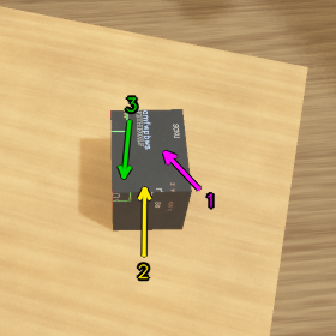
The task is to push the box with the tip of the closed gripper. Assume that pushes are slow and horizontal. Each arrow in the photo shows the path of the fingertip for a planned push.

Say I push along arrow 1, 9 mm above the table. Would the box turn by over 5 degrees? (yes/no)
yes
